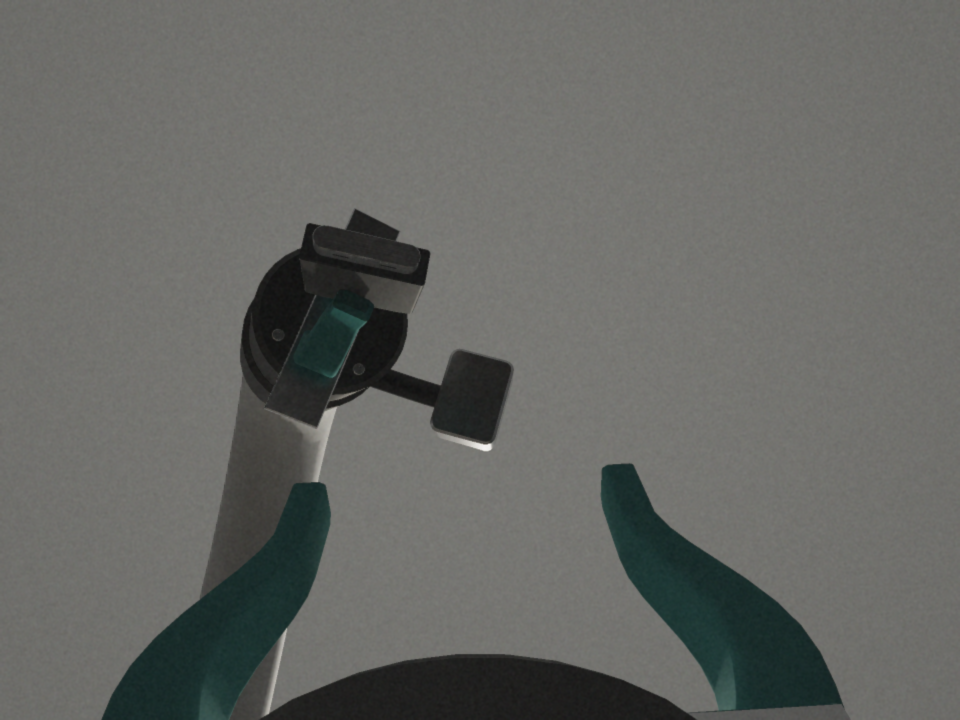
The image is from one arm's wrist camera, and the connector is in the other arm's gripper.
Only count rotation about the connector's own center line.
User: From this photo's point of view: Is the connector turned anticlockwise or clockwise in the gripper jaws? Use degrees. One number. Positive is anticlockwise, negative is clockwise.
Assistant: 11
